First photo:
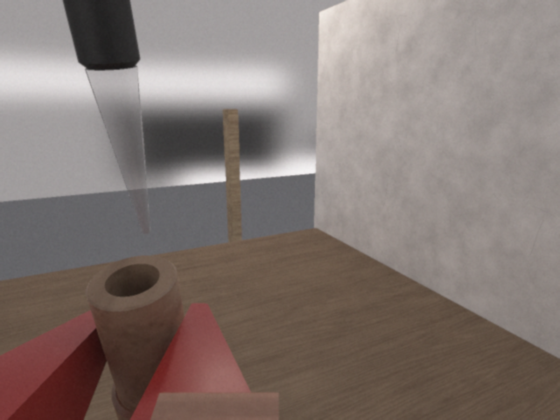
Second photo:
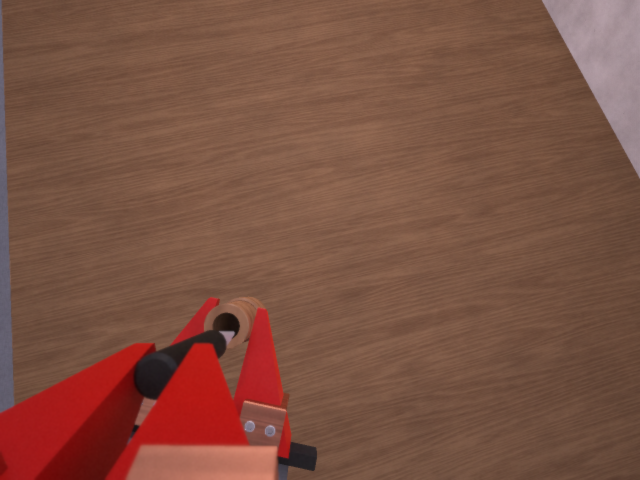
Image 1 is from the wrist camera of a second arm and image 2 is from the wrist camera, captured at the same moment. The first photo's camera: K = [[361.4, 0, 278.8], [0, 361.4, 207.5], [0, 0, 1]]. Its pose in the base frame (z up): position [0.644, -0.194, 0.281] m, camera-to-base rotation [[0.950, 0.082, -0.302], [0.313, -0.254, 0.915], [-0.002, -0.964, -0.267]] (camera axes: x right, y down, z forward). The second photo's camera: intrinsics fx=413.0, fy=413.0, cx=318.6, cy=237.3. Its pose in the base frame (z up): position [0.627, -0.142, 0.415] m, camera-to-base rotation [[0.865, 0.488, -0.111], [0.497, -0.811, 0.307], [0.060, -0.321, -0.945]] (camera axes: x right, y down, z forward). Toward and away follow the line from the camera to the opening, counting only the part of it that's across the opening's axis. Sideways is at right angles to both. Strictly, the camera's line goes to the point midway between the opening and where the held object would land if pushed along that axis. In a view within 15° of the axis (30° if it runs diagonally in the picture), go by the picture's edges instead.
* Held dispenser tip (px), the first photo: (146, 232)
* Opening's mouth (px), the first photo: (132, 279)
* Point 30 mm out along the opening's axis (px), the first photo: (99, 139)
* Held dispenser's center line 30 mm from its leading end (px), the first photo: (111, 65)
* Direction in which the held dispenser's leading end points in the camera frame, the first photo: [0.01, 0.88, 0.47]
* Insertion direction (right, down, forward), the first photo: [0.00, 0.89, 0.46]
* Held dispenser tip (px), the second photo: (232, 333)
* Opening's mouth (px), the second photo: (226, 326)
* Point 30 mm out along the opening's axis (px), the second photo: (207, 335)
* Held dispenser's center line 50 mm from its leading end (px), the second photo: (192, 356)
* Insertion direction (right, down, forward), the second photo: [-0.02, 0.12, 0.99]
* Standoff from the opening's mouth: 1.18 cm
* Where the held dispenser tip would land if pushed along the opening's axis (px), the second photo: (238, 330)
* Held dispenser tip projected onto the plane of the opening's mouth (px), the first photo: (156, 280)

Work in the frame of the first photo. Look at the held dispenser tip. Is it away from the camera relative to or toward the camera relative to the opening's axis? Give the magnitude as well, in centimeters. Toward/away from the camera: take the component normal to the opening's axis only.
Toward, 0.25 cm

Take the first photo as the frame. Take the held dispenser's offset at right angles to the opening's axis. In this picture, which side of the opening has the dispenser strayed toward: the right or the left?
It has strayed toward the right.

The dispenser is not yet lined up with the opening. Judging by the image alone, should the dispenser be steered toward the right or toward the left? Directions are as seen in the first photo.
Toward the left

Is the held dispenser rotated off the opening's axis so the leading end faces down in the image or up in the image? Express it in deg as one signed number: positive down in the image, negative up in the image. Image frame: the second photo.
0
